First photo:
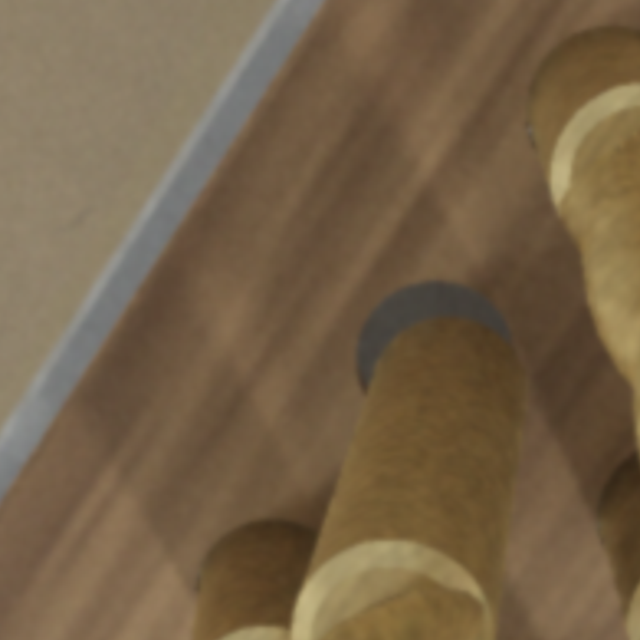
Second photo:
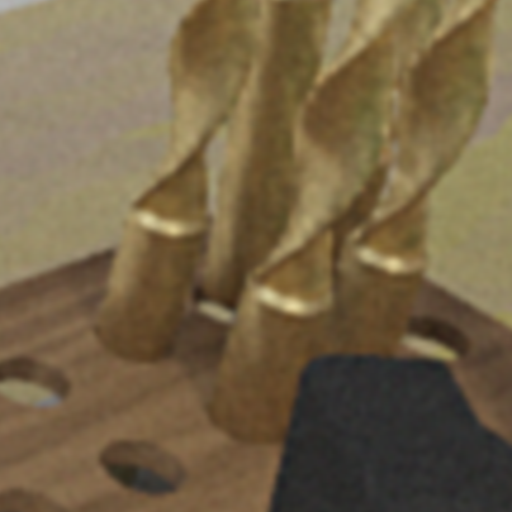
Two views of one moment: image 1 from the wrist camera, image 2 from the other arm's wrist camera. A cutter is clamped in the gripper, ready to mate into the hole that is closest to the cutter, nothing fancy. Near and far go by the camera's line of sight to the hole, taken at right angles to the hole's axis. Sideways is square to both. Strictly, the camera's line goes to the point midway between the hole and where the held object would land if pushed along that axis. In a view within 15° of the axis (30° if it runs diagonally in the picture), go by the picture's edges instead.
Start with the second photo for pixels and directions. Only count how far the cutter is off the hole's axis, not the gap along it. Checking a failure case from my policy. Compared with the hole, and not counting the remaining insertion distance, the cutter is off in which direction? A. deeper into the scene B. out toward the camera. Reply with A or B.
B

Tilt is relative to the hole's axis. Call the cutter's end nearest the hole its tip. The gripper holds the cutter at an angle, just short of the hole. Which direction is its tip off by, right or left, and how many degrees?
Right, 5.8 degrees

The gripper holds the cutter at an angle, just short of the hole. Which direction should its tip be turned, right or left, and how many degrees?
Left, 5.8 degrees
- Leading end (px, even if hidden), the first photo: (450, 388)
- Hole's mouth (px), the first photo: (434, 359)
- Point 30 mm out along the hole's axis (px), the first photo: (451, 494)
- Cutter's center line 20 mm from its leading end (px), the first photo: (430, 475)
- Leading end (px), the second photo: (238, 297)
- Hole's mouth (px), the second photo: (229, 302)
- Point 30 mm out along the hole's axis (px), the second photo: (283, 123)
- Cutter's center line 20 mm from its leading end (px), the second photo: (260, 176)
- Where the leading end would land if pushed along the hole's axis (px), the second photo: (235, 309)
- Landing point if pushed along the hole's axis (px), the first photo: (449, 380)
